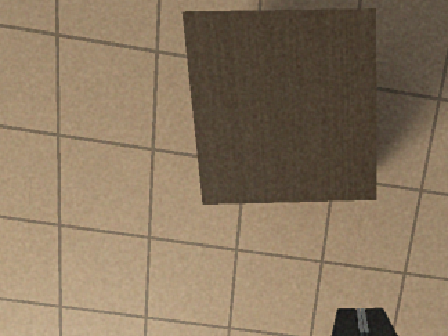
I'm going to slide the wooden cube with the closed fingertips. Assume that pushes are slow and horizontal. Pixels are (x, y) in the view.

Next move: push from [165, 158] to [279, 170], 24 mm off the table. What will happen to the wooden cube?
It slides, and turns counterclockwise by about 35° (seen from above).
